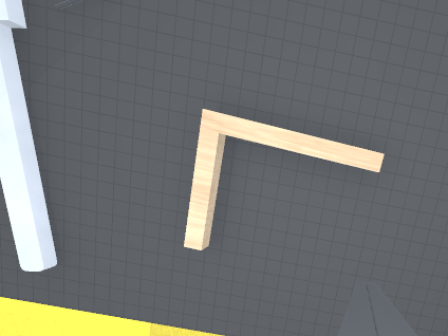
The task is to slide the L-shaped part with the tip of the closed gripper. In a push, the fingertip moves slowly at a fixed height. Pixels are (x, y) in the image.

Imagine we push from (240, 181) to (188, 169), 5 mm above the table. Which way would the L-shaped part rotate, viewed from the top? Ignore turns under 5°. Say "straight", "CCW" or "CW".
CW

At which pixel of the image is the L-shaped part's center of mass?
(257, 162)
